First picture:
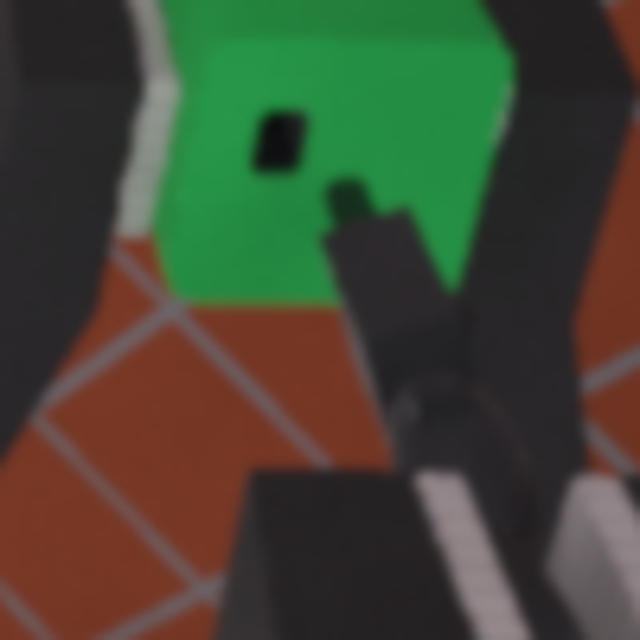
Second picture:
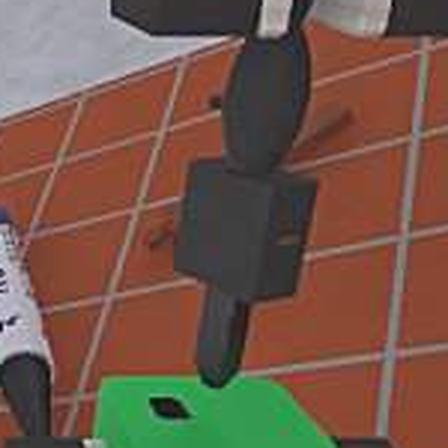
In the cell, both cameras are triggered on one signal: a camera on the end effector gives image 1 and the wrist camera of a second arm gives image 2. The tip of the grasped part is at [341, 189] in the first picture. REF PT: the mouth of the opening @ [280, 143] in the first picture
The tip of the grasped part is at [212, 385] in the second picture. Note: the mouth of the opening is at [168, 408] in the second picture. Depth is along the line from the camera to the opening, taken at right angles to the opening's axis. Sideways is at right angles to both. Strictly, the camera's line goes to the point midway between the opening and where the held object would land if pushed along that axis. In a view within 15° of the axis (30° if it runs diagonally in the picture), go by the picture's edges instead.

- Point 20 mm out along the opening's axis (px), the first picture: [346, 316]
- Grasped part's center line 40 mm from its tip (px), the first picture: [511, 591]
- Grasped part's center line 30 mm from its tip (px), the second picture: [266, 97]
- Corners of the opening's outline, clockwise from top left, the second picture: [146, 398], [177, 398], [192, 419], [160, 419]
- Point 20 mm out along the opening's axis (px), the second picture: [199, 231]
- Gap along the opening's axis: 3 mm
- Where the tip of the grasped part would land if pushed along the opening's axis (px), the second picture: [206, 414]
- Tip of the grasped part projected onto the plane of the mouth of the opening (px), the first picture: [330, 162]

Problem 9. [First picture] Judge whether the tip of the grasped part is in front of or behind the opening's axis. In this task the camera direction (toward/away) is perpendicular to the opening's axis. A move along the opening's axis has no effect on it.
Behind

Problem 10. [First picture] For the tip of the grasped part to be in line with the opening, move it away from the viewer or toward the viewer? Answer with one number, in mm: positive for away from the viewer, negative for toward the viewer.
-3

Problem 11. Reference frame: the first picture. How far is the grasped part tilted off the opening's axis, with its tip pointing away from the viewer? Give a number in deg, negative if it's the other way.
1

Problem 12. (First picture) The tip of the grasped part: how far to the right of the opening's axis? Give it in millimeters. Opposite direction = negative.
3

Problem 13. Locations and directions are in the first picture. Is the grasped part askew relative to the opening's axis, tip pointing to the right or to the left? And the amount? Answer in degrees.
0°

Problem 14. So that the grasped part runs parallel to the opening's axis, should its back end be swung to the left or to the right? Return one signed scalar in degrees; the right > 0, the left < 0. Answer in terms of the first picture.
0

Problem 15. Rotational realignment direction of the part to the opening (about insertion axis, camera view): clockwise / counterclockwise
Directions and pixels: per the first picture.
clockwise
